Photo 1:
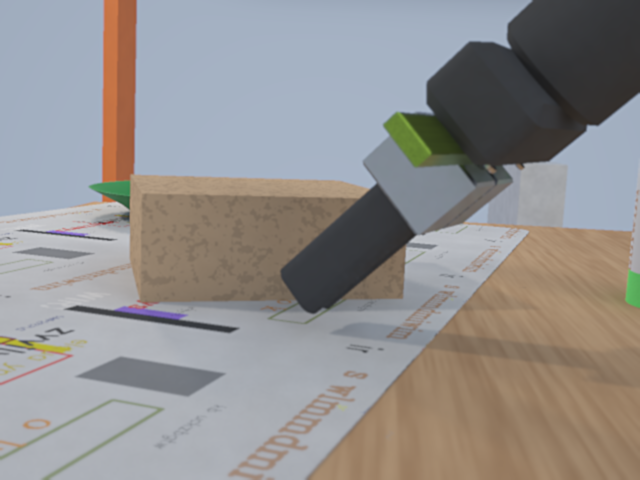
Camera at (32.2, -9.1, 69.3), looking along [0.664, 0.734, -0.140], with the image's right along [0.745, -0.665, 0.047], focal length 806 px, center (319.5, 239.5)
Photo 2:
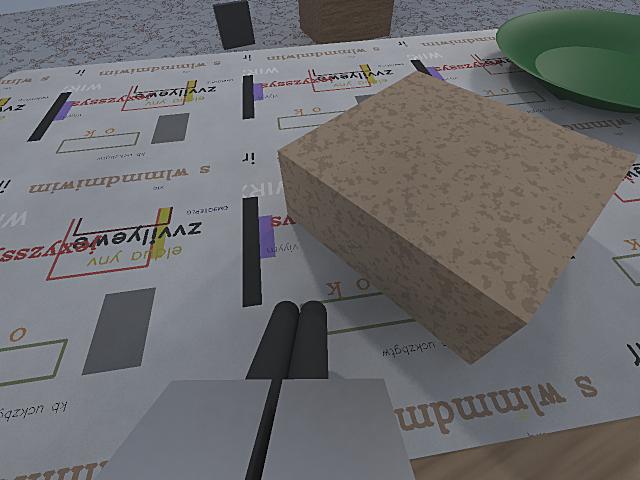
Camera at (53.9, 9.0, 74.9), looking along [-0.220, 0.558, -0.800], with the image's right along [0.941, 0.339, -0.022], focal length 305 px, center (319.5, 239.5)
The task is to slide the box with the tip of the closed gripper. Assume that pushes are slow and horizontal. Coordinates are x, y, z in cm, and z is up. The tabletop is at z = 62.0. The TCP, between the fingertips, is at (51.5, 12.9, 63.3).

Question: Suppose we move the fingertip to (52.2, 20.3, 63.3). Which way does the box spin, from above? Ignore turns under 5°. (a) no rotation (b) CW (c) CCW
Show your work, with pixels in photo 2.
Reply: The push goes from (300, 325) to (366, 200).
In photo 2, it goes mostly up.
The center of mass is at (438, 189). Projected to the push's height, it's at (433, 202).
The push's line passes left of the center of mass.
Pushing up, left of the center of mass, turns it clockwise.
Answer: b
